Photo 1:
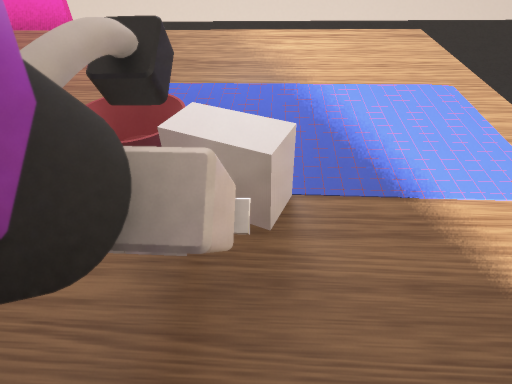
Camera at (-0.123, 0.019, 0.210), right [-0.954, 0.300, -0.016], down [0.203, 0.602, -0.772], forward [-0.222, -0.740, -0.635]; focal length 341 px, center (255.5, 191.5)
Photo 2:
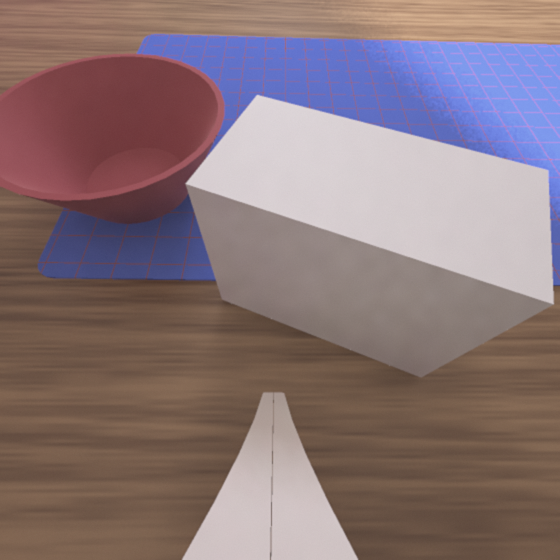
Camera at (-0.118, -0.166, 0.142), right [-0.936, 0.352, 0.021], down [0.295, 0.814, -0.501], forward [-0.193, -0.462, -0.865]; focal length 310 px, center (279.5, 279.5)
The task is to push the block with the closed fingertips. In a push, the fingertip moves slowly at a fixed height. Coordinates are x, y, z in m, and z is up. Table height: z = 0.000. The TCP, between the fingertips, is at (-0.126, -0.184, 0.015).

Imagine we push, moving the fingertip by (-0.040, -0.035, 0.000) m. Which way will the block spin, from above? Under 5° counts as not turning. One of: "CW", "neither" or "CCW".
neither
